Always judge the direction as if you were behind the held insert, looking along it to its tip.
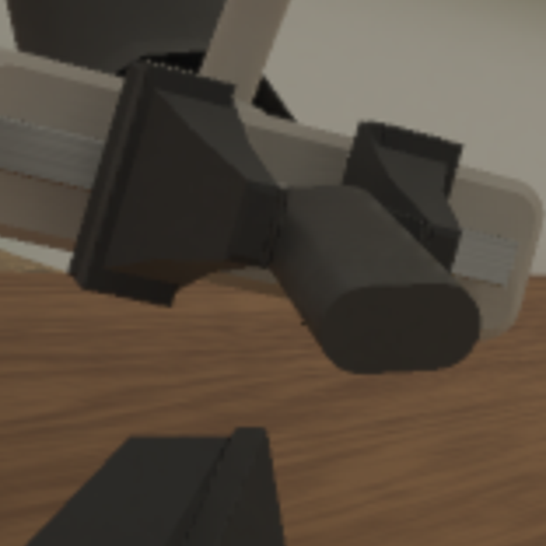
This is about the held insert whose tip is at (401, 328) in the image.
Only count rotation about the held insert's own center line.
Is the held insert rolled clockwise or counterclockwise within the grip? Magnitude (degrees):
Clockwise, 15°
